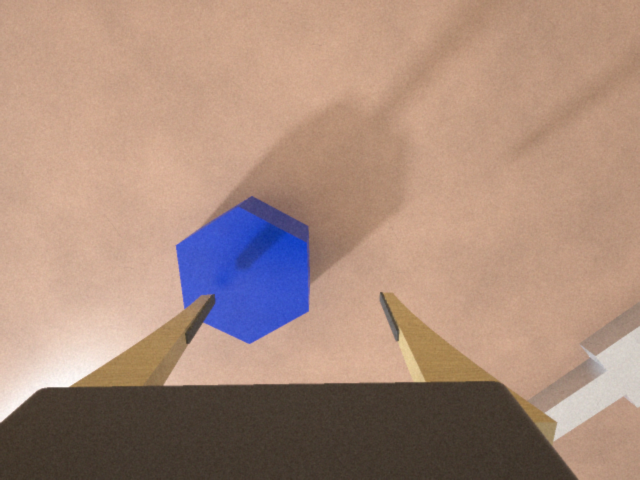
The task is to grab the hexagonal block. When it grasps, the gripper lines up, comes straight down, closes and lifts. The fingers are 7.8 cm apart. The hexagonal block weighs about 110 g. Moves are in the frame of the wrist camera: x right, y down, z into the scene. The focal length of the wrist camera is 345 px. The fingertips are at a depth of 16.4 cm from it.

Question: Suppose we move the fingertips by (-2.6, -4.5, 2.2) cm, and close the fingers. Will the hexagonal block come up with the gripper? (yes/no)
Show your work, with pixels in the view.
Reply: Open fingertips: (179, 208) and (324, 206)
Their height above the table: 1.1 cm
Way in: clear.
The fingers overlap it by 2.4 cm from their tips.
They only catch its edge, so the first finger pushes it aside.
Answer: no
